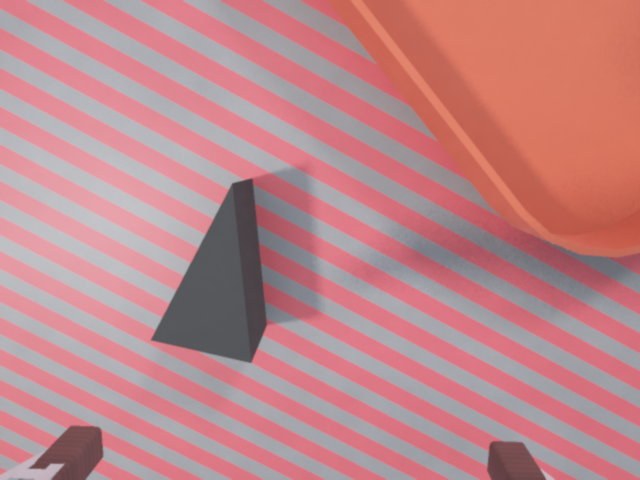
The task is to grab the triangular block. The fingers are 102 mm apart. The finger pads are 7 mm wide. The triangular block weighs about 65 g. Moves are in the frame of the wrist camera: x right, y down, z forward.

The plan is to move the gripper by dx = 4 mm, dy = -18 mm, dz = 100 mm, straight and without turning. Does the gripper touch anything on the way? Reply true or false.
true
